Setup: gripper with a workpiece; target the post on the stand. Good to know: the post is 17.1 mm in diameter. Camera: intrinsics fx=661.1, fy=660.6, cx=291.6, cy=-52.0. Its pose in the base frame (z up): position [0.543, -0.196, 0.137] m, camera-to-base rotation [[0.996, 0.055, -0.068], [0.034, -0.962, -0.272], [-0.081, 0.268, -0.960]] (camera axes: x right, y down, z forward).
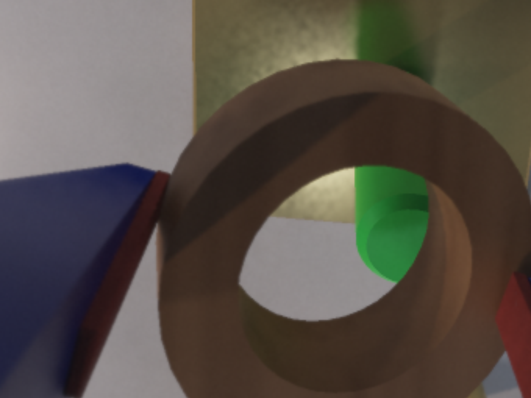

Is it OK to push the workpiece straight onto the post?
No. Swing the workpiece's rear end 18 degrees to the left and 6 degrees further from the camera, pivoting on its leading end. Shift the workpiece 11.2 mm to the right and 15.3 mm further from the camera. Then push it straight on.
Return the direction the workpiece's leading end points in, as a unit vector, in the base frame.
[-0.29, -0.13, -0.95]
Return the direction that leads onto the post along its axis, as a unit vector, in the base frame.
[0.00, 0.00, -1.00]
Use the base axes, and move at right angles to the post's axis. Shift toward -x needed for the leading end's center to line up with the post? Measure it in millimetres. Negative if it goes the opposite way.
-12.9
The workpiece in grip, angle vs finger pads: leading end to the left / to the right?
left
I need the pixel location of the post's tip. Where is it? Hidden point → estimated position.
(411, 247)
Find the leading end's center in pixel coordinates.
(330, 223)
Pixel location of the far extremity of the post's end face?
(412, 284)
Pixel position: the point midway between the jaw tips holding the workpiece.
(333, 245)
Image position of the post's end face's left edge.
(366, 248)
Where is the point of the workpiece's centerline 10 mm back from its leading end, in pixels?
(353, 270)
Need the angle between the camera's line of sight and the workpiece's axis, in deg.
34
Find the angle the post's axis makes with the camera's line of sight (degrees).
40
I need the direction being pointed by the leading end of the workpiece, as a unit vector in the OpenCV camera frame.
[-0.22, -0.14, 0.97]
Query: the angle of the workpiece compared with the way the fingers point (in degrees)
15
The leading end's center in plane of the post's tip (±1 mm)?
no
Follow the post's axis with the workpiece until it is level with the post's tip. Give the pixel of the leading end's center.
(332, 162)
